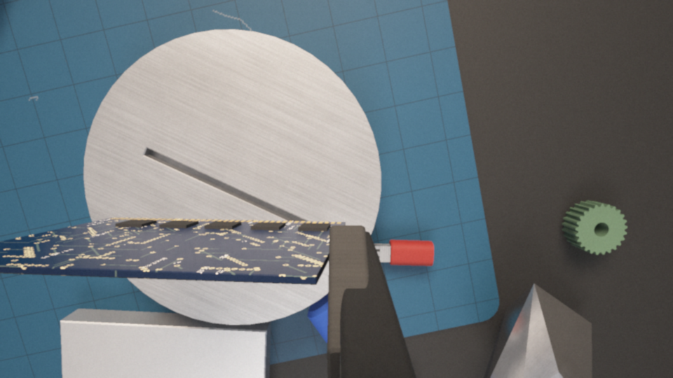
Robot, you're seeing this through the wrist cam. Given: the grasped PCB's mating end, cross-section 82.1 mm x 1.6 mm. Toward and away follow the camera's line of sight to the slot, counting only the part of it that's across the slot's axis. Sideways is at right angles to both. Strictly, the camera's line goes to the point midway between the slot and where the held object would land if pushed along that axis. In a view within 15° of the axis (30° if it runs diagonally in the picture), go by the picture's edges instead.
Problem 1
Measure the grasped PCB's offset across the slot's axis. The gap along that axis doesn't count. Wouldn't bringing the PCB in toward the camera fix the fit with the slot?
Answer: No
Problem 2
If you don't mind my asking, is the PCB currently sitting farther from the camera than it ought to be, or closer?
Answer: closer
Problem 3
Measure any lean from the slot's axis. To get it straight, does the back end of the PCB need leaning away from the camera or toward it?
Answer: Toward the camera
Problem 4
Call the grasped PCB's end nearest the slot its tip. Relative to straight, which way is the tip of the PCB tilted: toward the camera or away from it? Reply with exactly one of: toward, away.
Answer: toward
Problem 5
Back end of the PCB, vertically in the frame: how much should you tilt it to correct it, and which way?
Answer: 6°, down
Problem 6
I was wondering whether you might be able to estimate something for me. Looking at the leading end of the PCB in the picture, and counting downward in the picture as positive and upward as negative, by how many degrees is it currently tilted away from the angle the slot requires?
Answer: +6°
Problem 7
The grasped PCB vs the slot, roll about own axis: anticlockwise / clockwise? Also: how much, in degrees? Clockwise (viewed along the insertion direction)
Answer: 25° anticlockwise
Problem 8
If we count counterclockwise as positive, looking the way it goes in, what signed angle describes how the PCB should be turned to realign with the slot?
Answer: -25°
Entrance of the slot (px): [233, 191]
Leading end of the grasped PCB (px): [225, 221]
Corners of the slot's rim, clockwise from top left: [146, 147], [320, 227], [317, 234], [143, 155]
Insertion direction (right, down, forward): [0.00, -0.12, 0.99]
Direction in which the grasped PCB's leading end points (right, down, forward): [0.11, -0.07, 0.99]
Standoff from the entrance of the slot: 42.1 mm
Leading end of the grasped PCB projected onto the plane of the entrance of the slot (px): [251, 202]
